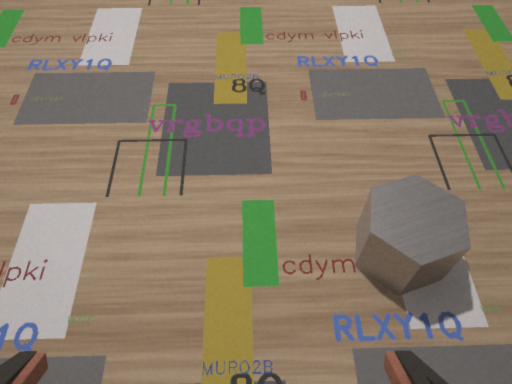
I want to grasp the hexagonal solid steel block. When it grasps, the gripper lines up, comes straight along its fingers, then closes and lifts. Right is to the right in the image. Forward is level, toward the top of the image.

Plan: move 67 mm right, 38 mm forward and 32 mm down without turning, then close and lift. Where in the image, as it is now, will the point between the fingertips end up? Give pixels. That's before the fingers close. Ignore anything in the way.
(426, 267)

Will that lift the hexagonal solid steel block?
No

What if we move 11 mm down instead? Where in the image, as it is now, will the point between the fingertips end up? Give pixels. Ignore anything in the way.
(219, 370)

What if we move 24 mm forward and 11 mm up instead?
(218, 241)

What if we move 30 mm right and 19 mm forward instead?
(339, 280)
